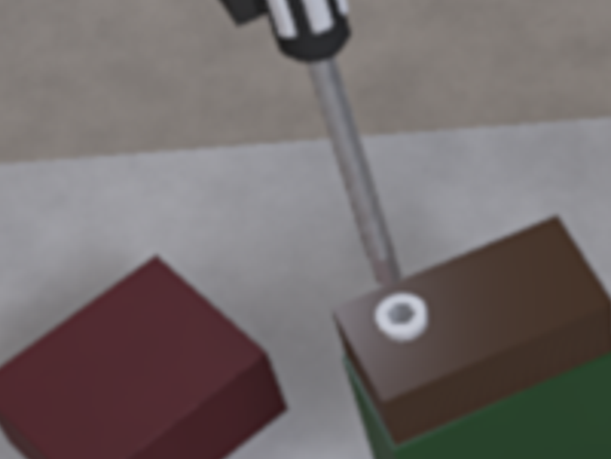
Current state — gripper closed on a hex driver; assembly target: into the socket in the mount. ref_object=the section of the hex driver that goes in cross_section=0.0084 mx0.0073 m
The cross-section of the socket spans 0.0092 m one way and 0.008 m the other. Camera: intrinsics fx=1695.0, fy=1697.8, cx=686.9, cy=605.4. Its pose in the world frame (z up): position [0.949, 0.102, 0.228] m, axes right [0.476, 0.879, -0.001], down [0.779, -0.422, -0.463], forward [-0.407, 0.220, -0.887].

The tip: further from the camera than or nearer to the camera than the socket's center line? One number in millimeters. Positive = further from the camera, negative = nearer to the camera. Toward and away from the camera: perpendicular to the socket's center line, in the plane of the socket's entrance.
4.7
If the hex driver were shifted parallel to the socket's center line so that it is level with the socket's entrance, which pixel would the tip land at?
(394, 302)
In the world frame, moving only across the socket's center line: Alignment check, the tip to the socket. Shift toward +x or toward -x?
+x
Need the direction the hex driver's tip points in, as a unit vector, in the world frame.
[0.31, -0.02, -0.95]
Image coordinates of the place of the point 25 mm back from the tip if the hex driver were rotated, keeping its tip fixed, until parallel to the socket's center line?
(375, 225)
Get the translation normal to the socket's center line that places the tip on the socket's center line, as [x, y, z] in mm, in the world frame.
[4.8, -0.1, 0.0]
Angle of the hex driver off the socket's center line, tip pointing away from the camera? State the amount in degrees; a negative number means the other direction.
-18
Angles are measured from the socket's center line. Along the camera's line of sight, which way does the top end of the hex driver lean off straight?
Away from the camera
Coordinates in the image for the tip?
(389, 280)
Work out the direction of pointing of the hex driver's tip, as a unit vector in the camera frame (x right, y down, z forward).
[0.13, 0.69, 0.72]
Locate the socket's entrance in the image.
(400, 313)
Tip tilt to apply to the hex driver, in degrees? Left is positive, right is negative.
+3°
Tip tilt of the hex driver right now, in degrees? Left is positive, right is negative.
-3°
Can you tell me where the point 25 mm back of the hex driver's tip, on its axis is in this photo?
(367, 209)
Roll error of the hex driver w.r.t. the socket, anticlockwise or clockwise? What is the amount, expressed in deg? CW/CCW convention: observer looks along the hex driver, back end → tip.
Can't tell exactly from this view: probably between 13° clockwise and 20° anticlockwise. A closer look or another angle would help.
